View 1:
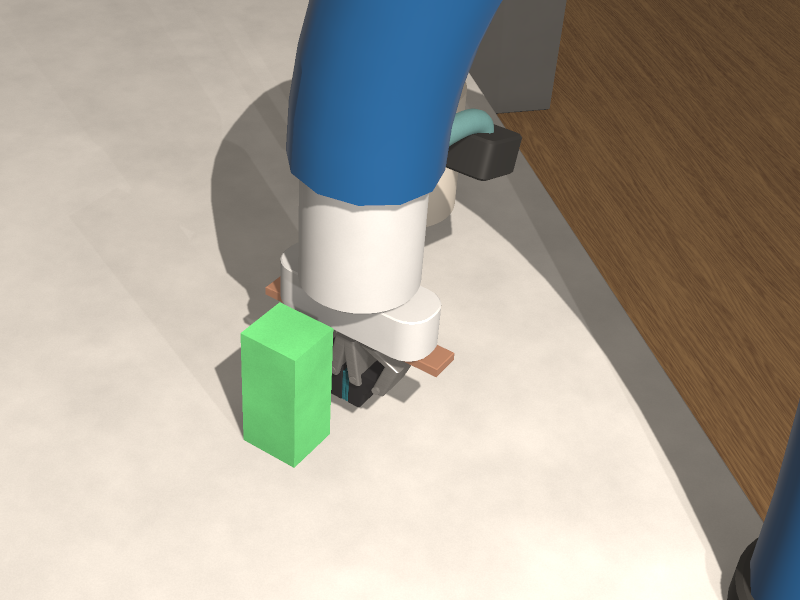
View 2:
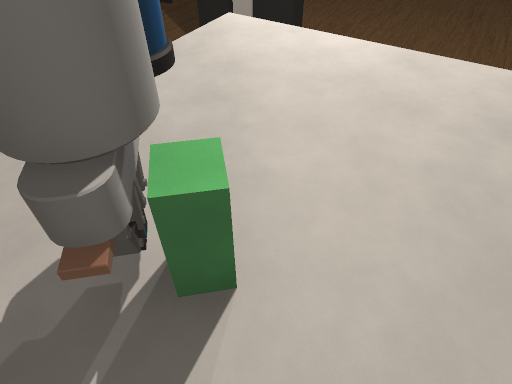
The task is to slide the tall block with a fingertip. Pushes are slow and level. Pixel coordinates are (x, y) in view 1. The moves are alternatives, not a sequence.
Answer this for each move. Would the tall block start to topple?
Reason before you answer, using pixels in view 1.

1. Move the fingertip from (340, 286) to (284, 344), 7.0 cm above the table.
Center of mass: (287, 385)
The push is 7.0 cm up, and the edge of the base is 1.6 cm past the center of mass.
Tipping takes table friction over about 0.2, and most tables have more.
Answer: Yes

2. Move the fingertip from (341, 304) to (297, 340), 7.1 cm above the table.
Center of mass: (287, 385)
The push is 7.1 cm up, and the edge of the base is 1.7 cm past the center of mass.
Tipping takes table friction over about 0.2, and most tables have more.
Answer: Yes
